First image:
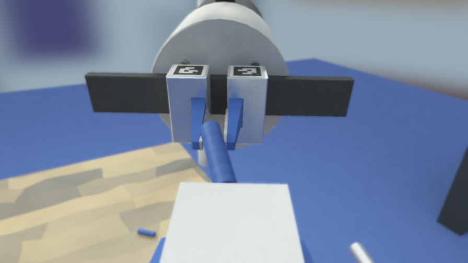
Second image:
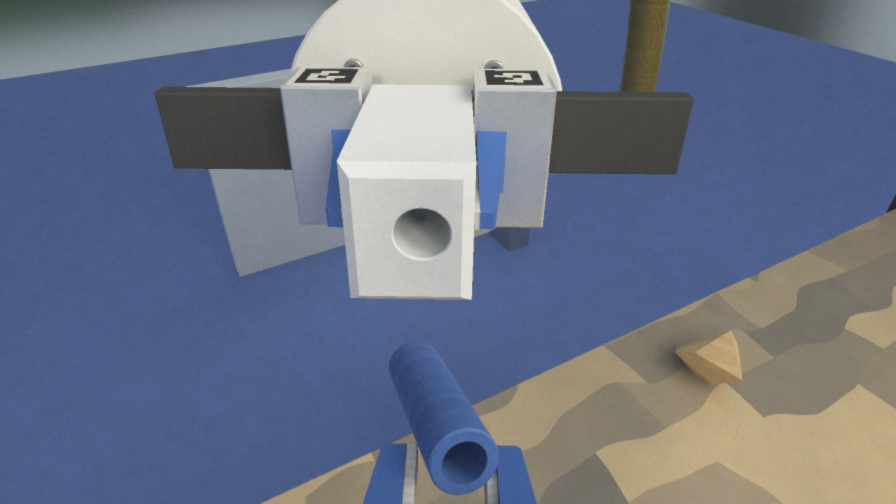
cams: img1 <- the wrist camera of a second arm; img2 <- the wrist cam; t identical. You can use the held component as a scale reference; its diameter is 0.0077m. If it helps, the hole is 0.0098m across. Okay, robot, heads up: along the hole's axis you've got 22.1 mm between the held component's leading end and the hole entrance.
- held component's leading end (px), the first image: (226, 187)
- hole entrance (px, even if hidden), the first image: (223, 217)
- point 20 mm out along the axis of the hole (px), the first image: (226, 167)
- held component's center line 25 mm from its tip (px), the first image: (210, 129)
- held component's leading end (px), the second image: (414, 365)
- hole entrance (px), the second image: (421, 234)
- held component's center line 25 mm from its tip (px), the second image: (462, 458)
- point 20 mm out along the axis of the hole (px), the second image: (414, 305)
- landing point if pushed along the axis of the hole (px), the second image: (422, 280)
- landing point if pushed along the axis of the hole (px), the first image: (223, 244)

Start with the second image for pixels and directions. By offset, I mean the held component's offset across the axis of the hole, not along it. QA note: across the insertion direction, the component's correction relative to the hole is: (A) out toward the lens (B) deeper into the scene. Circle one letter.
A

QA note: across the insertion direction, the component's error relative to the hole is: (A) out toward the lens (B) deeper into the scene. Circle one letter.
B

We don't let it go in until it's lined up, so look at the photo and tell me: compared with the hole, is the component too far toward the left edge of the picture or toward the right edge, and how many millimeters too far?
Toward the right edge, 1 mm

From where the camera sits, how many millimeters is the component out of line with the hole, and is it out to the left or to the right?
1 mm, to the right

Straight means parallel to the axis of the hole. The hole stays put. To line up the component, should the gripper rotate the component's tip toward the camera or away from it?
Rotate the tip 21° toward the camera.

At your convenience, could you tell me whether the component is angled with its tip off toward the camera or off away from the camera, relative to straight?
Away

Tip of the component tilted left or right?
Left

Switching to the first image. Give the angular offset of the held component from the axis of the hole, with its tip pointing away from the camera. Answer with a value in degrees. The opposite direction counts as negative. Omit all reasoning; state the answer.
19

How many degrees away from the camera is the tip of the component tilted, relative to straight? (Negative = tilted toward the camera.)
19°
